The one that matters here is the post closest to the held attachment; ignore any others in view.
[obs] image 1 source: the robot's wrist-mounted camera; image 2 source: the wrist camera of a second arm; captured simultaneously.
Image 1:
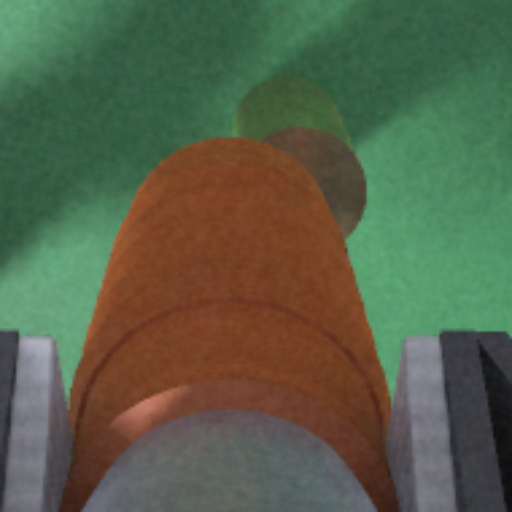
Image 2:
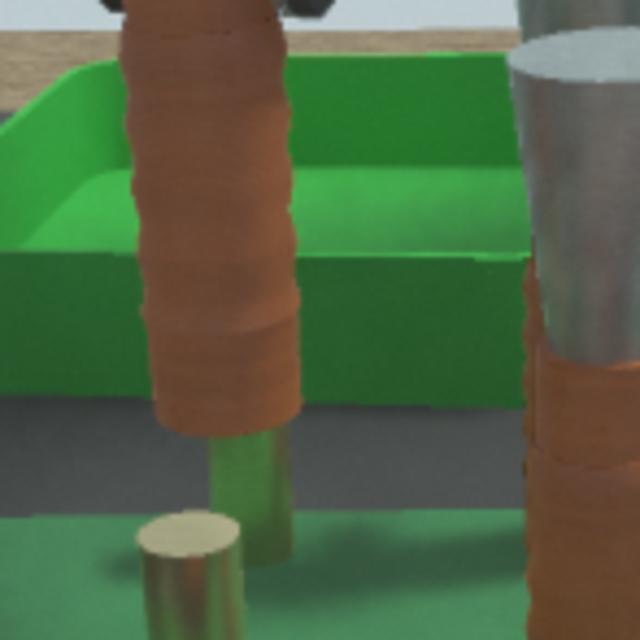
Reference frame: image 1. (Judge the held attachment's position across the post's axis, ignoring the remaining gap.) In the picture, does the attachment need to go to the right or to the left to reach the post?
It needs to go to the right.
